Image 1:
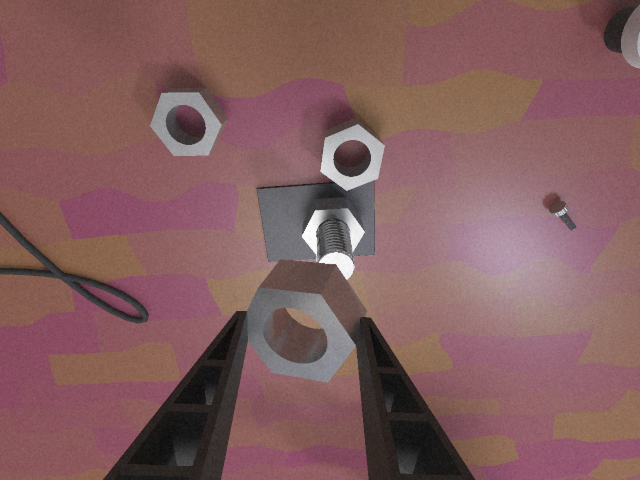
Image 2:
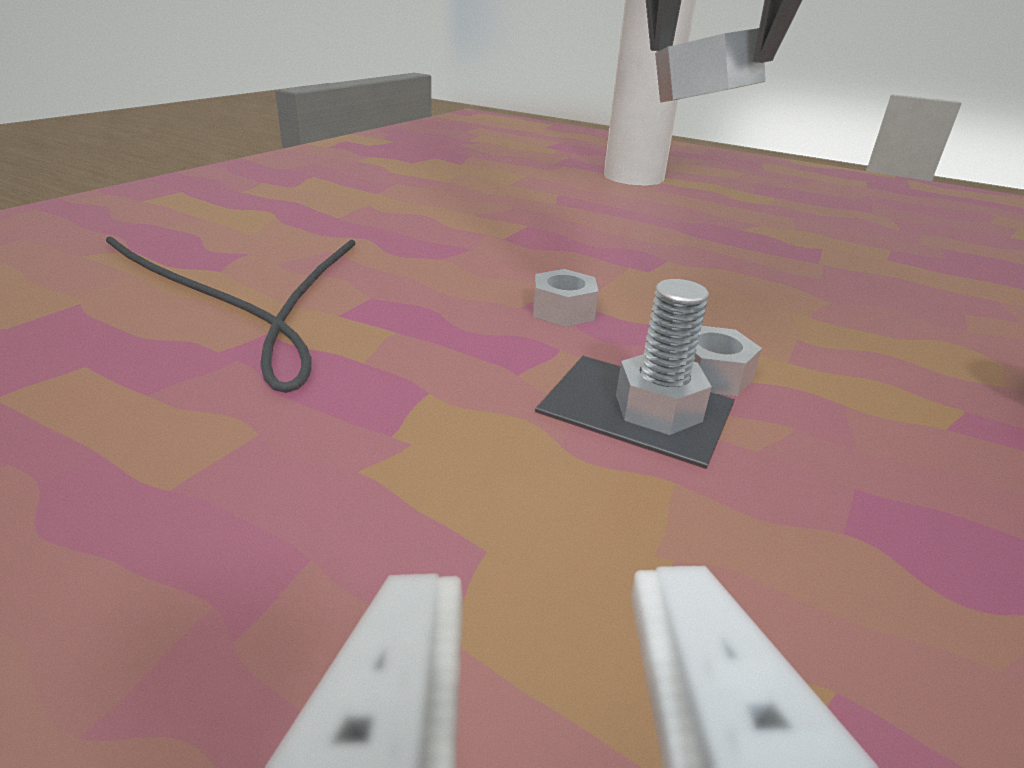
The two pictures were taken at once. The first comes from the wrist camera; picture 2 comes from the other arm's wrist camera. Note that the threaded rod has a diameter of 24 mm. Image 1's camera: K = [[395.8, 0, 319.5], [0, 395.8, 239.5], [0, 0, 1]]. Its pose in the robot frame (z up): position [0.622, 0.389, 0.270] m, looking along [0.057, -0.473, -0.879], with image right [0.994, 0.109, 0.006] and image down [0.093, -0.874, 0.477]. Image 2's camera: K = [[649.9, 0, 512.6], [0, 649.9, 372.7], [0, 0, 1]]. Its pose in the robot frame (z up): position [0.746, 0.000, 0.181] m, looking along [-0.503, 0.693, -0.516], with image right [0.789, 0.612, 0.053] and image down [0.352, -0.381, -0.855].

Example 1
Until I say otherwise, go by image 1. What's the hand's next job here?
Swing the gripped hex nut's rear end 17.0° right and 2.3° away from the camera, pivoting on its leading end. Move the gripped hex nut 12.1 mm right and 32.6 mm away from the camera. Then guide it straight on.
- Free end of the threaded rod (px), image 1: [335, 268]
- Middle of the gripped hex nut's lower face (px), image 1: [311, 303]
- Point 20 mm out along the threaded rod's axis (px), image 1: [337, 287]
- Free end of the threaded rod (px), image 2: [682, 288]
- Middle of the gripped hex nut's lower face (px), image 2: [710, 92]
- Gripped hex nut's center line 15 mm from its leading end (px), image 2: [707, 54]
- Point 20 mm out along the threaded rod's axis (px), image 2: [691, 245]
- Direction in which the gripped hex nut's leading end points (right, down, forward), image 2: [0.19, 0.92, 0.35]
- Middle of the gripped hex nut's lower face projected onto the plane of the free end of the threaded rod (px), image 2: [678, 260]
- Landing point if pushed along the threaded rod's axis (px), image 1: [313, 220]
